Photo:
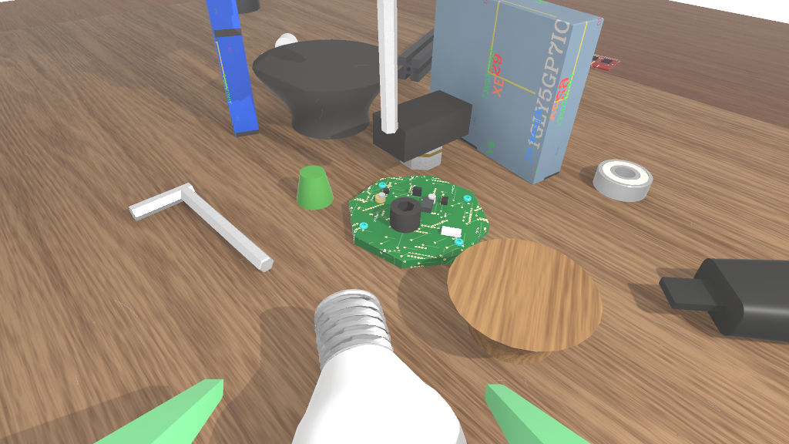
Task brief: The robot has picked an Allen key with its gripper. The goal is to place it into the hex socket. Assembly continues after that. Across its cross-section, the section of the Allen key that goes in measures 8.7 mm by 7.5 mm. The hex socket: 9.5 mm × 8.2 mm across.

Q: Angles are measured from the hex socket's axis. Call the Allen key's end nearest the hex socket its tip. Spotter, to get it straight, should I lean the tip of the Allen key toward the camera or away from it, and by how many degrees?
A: Toward the camera, 5°

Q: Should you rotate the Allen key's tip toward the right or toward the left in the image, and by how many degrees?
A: Toward the left, 2°

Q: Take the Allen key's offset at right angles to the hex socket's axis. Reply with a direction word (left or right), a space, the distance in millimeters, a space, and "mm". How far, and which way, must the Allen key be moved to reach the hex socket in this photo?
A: right 9.7 mm

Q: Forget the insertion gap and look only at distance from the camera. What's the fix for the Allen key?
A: Move it toward the camera.
